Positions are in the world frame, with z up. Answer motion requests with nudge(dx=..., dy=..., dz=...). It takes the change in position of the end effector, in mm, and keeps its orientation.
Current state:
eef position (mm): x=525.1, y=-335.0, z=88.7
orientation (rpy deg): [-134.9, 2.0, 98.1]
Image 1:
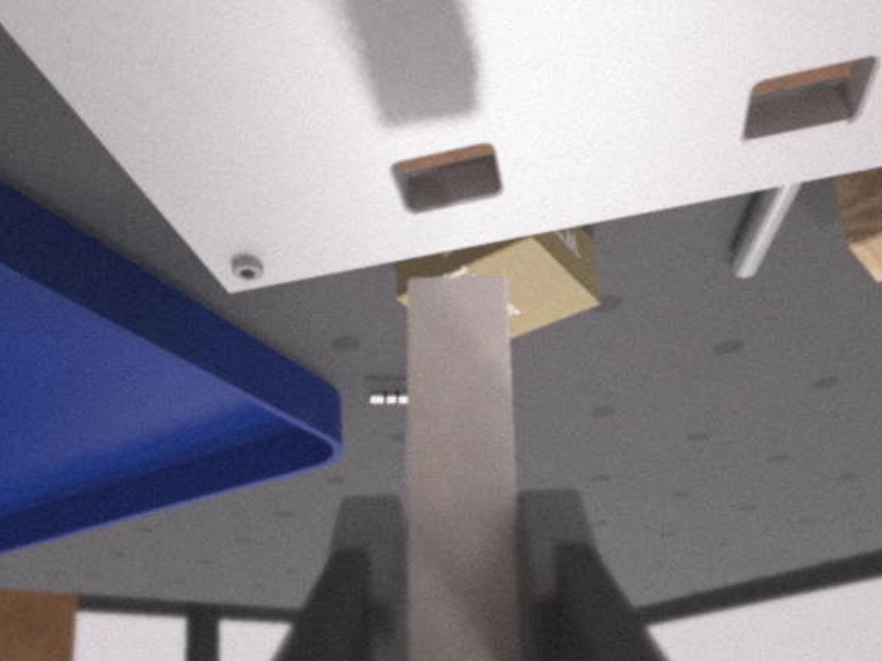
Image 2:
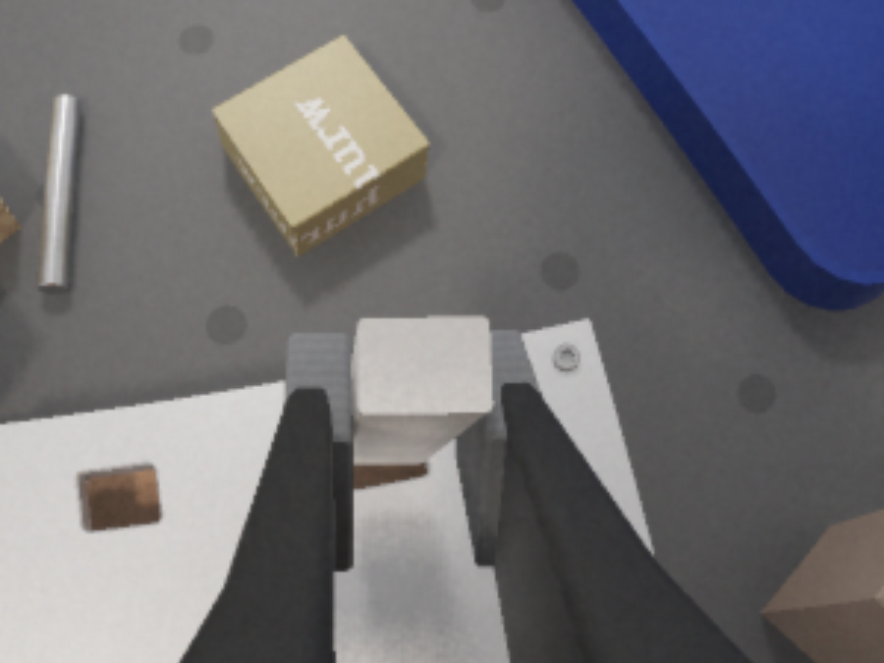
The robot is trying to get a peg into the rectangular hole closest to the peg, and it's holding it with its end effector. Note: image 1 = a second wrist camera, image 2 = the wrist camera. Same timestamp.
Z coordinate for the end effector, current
88.7 mm
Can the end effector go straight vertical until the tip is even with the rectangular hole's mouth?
nudge(dx=0.0, dy=0.0, dz=-16.6)
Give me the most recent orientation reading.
[-134.9, 2.0, 98.1]
